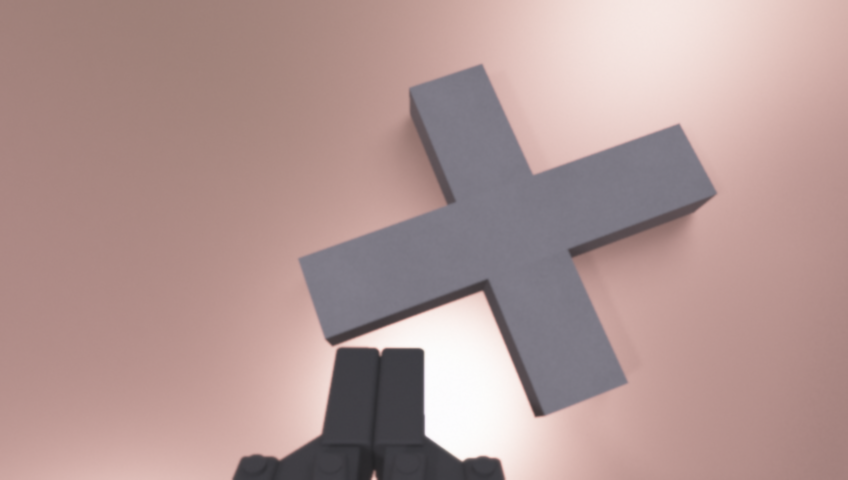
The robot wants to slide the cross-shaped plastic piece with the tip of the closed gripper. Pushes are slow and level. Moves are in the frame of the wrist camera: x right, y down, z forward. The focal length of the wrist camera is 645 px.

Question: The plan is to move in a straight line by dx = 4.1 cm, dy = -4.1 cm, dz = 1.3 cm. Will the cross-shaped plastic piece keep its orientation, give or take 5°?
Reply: Yes.
